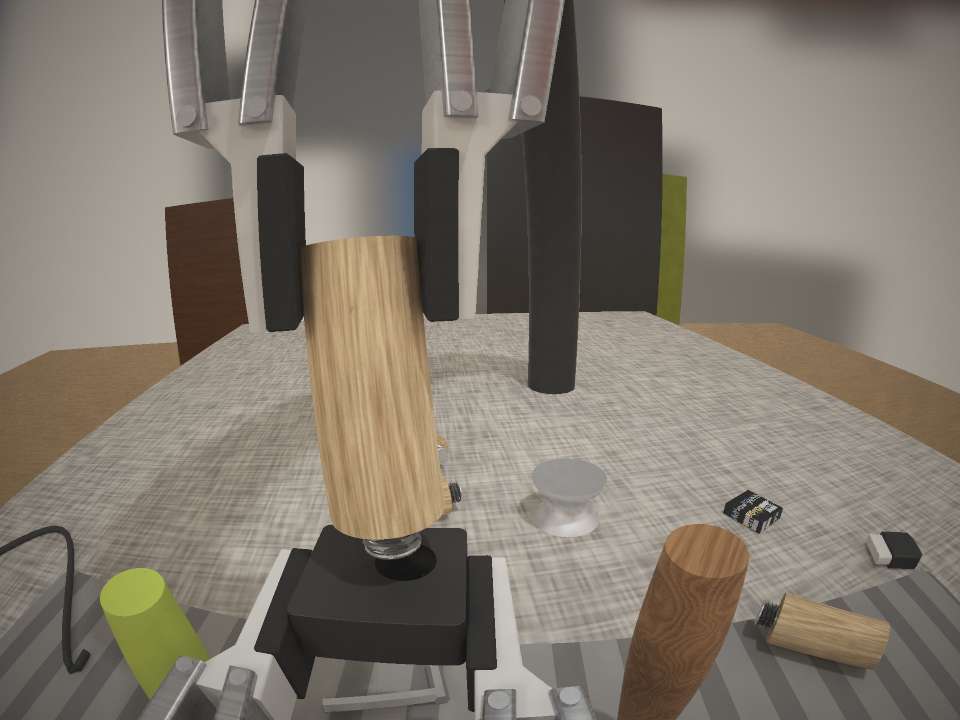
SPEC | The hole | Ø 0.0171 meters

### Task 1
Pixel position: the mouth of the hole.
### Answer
(405, 560)

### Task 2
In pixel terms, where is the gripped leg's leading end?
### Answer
(393, 545)

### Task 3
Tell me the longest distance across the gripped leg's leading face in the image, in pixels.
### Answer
53 px

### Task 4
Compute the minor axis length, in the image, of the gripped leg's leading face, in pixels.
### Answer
27 px

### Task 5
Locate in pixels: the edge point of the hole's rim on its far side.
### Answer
(403, 542)

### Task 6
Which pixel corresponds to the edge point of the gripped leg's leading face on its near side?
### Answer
(394, 559)

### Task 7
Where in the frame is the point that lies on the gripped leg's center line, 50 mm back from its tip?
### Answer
(368, 362)

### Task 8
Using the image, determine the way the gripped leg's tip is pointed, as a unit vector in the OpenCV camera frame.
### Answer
[0.07, 0.98, 0.17]

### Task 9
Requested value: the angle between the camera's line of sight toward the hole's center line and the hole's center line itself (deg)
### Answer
51°

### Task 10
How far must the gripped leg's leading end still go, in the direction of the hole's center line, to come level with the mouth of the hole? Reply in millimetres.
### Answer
5.5 mm

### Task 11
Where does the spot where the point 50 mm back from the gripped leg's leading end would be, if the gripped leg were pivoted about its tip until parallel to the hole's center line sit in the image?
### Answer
(376, 366)

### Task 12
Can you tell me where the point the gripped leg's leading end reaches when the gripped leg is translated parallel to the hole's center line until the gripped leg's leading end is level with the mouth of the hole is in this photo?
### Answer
(395, 560)

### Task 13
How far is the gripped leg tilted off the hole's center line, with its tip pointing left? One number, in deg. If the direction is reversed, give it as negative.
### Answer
-2

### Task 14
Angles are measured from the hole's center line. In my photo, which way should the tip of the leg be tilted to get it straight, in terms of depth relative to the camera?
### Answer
Away from the camera

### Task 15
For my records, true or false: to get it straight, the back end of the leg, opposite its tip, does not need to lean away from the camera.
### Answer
True
